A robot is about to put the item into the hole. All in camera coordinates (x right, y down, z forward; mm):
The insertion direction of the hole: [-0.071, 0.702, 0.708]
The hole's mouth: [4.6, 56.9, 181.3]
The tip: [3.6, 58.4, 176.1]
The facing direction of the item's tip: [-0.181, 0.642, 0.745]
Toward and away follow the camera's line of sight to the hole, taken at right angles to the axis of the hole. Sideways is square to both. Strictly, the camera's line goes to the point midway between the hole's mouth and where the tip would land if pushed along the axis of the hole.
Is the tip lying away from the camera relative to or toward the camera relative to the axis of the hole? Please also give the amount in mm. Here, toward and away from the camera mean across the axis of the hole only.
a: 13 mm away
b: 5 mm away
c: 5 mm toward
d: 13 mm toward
c

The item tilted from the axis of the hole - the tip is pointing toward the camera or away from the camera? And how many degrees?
3° away

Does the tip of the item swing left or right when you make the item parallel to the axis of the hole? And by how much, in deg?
7° right
